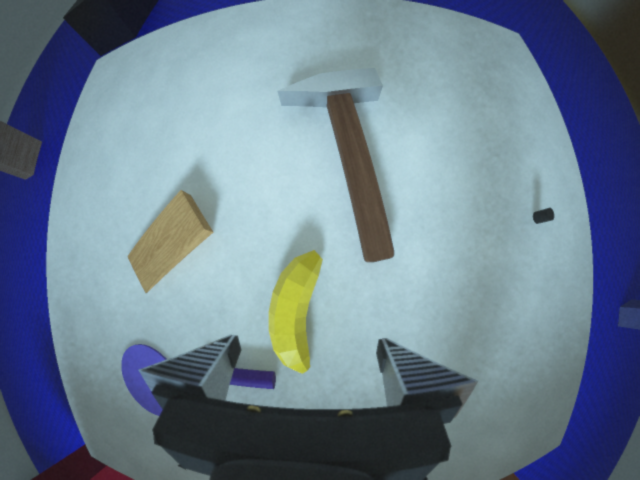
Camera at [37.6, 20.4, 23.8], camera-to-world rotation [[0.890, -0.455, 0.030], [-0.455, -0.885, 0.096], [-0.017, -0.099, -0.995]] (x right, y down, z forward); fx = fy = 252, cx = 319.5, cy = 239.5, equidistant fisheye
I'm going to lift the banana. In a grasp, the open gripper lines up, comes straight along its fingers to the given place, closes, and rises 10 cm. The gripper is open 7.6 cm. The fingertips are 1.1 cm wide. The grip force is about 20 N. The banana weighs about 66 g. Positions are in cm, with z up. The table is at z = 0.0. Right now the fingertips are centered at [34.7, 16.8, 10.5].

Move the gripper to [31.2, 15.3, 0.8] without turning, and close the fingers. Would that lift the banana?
Yes

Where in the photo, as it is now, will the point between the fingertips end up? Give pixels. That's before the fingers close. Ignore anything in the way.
[288, 343]

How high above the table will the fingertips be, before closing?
0.8 cm

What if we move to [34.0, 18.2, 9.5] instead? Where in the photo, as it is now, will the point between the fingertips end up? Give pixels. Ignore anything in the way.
[287, 326]

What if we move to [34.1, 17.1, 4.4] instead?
[303, 322]

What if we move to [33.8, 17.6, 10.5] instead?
[285, 341]

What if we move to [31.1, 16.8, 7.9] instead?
[261, 355]

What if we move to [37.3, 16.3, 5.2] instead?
[346, 315]

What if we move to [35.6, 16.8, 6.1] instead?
[322, 322]

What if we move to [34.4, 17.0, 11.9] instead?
[299, 355]

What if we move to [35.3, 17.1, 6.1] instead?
[316, 321]
